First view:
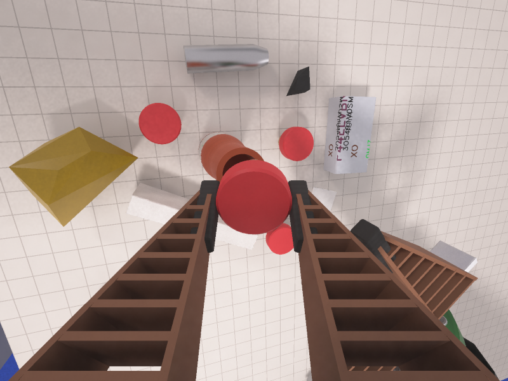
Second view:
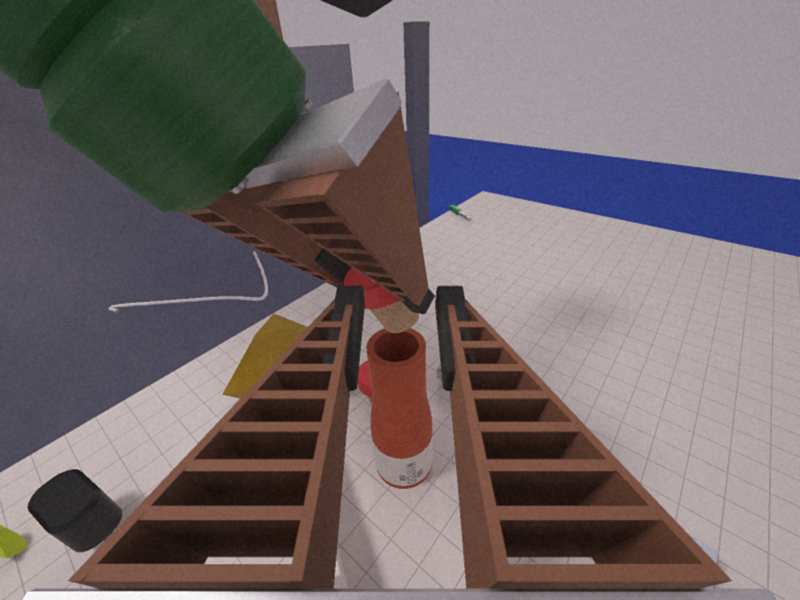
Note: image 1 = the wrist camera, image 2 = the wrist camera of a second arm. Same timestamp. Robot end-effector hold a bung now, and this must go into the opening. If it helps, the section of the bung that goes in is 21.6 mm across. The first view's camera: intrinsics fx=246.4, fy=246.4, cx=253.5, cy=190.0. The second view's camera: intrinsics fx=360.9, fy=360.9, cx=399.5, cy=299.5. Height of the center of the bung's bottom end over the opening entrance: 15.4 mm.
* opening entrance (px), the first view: (242, 173)
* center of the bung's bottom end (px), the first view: (254, 175)
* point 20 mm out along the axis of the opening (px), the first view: (251, 181)
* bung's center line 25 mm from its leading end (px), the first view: (254, 199)
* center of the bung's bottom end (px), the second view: (401, 320)
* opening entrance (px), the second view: (396, 345)
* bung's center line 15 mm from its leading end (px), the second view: (389, 294)
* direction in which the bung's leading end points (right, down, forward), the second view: [0.36, 0.78, 0.52]
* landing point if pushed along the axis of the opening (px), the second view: (403, 345)
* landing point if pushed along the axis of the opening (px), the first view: (246, 169)
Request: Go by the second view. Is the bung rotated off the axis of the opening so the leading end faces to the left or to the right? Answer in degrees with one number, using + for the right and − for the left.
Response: 18.6
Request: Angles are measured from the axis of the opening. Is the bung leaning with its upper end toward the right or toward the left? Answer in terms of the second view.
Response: Its upper end is leaning toward the left.
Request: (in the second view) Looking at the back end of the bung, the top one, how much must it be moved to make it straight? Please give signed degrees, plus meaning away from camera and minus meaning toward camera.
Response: -3.0°
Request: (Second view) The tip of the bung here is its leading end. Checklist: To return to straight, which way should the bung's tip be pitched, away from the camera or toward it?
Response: The tip should be pitched 3.0° away from the camera.
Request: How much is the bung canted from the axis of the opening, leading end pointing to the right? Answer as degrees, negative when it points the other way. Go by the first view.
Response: 15.3
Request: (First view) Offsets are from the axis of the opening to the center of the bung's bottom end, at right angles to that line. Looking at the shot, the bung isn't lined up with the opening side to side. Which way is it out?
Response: Right
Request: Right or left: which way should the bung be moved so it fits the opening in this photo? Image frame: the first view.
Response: left
